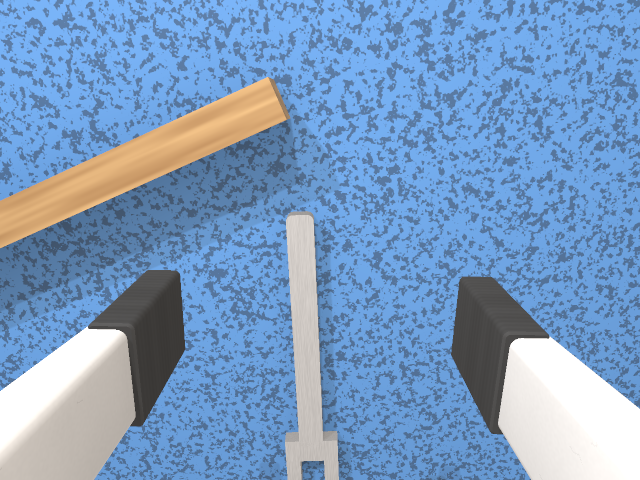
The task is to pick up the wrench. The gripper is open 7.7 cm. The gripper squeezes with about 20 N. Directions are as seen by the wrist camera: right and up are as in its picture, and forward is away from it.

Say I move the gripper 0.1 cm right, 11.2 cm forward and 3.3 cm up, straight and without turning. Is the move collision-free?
No.

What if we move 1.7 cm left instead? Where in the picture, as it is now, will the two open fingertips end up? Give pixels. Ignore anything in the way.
(124, 312) and (395, 317)

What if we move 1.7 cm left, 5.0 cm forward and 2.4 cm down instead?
(176, 353) and (373, 357)

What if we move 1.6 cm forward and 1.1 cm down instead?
(198, 340) and (439, 345)

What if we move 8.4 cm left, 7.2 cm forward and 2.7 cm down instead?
(41, 347) and (216, 350)
